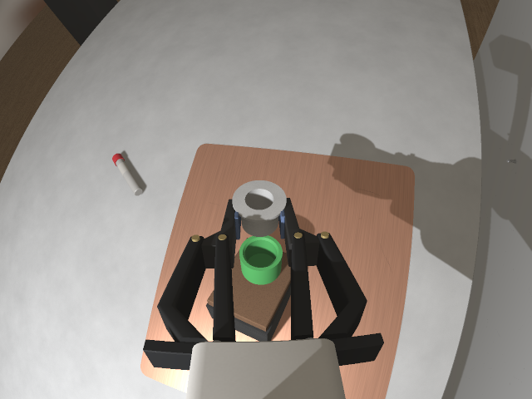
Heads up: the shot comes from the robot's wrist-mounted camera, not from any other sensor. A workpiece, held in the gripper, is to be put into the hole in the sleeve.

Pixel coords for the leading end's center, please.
(259, 222)
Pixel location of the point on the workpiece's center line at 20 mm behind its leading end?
(259, 203)
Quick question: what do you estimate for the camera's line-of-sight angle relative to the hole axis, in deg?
33°
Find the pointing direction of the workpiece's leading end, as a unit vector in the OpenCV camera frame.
[0.00, 0.67, 0.74]
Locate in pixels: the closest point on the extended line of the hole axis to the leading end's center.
(259, 199)
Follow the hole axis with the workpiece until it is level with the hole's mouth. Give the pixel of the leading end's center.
(261, 271)
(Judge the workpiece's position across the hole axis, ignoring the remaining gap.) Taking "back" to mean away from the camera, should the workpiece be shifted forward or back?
back
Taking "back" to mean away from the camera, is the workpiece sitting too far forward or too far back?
too far forward
